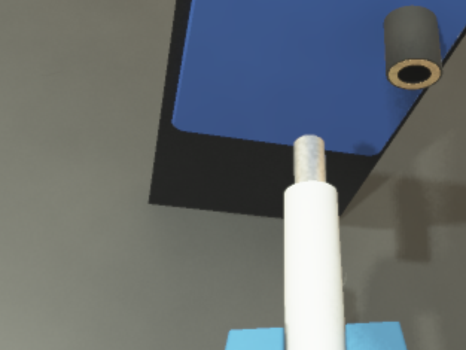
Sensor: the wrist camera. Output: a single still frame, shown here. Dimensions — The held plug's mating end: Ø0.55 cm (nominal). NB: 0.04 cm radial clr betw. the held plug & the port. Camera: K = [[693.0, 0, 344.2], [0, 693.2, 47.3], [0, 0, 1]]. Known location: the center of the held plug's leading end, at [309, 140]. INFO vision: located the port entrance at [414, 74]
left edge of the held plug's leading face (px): [298, 141]
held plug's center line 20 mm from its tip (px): [312, 243]
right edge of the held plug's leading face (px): [319, 139]
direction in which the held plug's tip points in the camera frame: [-0.06, -0.76, 0.65]
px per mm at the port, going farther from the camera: 3.1
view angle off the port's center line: 55.6°
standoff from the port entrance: 9.5 mm
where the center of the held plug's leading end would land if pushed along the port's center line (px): [310, 96]
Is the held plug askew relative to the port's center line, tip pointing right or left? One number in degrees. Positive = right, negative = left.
-3.3
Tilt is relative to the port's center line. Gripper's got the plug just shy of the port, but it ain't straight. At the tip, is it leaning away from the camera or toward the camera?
Away
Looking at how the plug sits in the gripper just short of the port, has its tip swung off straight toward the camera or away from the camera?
Its tip has swung 3.7° away from the camera.
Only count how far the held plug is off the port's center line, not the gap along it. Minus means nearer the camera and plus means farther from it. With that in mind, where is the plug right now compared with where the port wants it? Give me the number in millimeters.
+6.6 mm
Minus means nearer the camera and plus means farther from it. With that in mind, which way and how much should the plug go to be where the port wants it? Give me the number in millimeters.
-6.6 mm
